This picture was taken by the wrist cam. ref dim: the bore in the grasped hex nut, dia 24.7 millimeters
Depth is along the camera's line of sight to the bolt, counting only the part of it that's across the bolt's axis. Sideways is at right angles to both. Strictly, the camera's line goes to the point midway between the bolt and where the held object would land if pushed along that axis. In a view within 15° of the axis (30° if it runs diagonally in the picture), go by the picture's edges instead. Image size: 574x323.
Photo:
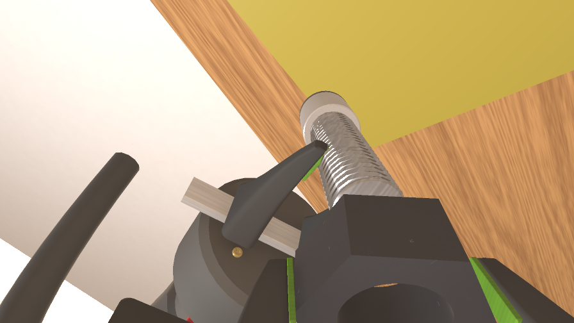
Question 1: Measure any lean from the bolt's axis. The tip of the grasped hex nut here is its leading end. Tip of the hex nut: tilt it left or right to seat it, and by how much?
Left by 8.0°
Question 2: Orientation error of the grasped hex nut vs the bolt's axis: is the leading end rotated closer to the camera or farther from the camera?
closer
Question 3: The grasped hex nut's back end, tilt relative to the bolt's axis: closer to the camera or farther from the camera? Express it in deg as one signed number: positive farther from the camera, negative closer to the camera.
5.5
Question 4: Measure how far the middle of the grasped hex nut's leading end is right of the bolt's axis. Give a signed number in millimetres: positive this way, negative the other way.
-2
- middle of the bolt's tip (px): (369, 212)
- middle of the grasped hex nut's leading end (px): (379, 254)
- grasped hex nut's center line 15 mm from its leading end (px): (389, 302)
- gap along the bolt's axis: 19 mm
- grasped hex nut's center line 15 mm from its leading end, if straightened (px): (396, 295)
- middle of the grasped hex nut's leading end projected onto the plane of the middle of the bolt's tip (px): (363, 217)
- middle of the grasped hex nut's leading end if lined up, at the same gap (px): (386, 248)
